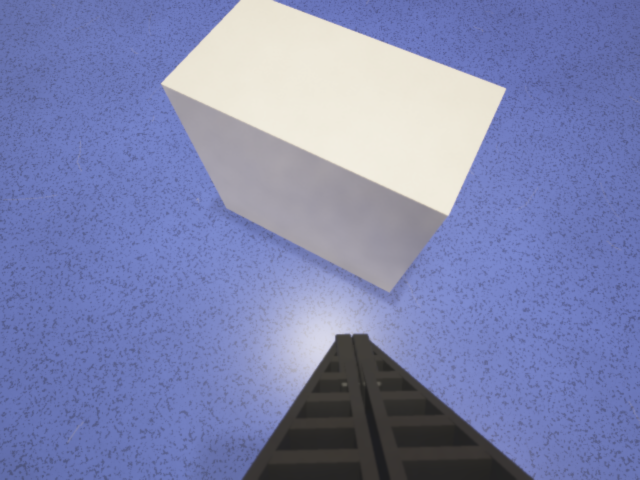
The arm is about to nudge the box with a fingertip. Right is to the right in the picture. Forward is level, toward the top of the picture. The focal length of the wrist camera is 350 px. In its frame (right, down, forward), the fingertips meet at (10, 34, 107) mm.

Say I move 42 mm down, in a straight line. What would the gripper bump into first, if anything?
Nothing

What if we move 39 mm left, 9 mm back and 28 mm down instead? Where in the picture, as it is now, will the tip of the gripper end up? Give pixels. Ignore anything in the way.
(240, 383)
